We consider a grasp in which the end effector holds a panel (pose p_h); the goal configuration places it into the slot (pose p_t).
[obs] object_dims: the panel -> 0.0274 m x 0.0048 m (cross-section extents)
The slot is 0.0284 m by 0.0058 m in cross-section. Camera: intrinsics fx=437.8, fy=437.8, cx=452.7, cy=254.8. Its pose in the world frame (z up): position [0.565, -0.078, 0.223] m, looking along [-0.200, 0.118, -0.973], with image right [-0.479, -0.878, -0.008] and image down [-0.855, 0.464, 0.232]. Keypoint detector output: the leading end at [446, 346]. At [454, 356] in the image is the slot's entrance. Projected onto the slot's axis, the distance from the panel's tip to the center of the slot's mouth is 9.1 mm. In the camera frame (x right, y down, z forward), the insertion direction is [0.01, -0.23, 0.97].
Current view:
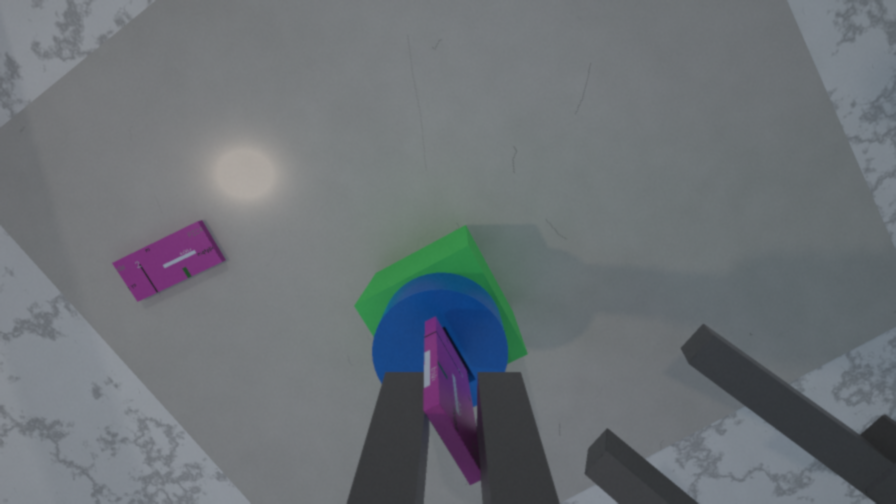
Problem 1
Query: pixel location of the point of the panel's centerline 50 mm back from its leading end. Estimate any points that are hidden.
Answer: [452, 420]

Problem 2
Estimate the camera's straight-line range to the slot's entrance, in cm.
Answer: 19.5 cm

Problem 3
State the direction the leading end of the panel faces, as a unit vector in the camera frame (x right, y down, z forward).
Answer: [-0.06, -0.24, 0.97]

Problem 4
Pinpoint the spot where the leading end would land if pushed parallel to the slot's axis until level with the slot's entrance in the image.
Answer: [446, 337]

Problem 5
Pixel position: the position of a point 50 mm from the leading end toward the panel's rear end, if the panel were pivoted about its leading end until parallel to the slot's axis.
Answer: [442, 419]

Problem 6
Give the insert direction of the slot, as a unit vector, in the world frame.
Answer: [0.00, 0.00, -1.00]

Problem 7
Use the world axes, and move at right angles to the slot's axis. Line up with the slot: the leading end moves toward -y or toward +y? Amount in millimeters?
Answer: +y, 1.2 mm

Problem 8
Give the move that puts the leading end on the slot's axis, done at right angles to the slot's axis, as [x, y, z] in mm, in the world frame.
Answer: [-9.5, 1.2, 0.0]

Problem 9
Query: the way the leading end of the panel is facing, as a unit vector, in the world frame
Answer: [0.04, 0.05, -1.00]

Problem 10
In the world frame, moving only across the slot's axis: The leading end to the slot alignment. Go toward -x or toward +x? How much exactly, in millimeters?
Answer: -x, 9.5 mm

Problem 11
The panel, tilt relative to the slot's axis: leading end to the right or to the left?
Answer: Left

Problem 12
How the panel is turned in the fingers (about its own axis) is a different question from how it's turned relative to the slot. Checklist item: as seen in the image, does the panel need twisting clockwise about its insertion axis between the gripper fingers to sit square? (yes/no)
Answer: Yes

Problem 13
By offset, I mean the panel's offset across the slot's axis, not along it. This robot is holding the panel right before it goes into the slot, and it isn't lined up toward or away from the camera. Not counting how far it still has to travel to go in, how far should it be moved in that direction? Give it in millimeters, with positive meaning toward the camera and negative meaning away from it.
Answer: -8.8 mm

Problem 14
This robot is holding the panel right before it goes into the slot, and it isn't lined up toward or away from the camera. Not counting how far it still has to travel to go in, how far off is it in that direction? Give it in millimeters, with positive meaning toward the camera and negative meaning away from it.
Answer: +8.8 mm
